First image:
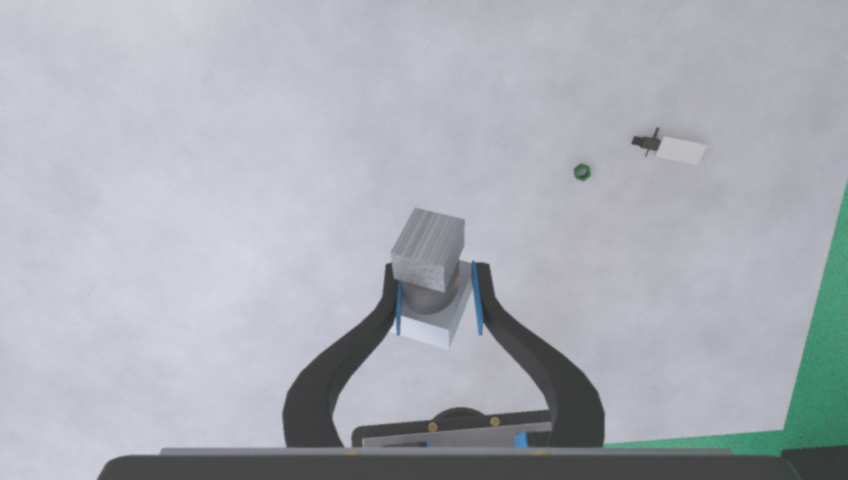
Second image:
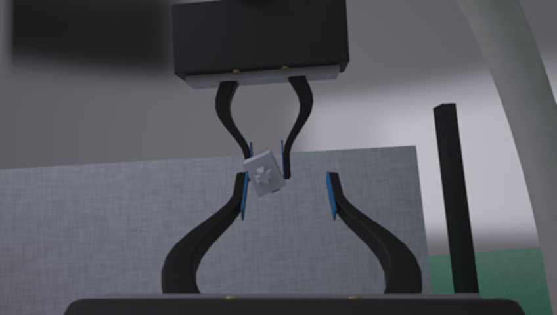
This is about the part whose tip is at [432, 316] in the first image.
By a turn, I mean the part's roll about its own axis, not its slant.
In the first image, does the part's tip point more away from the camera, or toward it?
away
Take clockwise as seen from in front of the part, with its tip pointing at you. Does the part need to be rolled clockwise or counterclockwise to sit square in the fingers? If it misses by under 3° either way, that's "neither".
clockwise
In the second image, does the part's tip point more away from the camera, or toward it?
toward
